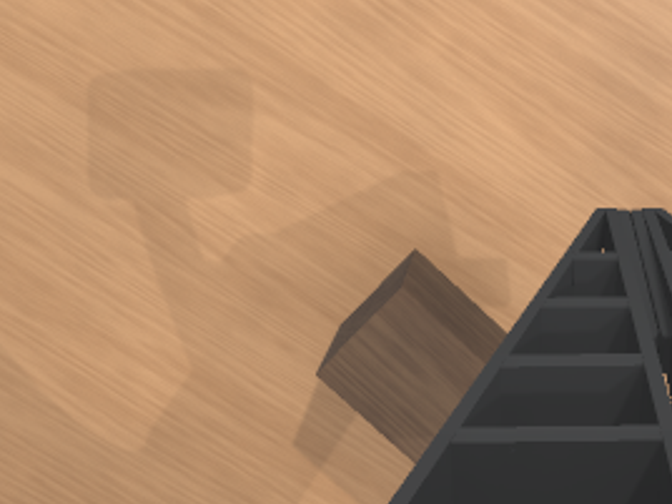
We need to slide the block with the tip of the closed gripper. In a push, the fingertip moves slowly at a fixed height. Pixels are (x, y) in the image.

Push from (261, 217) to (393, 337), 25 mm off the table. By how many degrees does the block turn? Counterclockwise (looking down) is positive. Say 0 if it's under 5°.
0
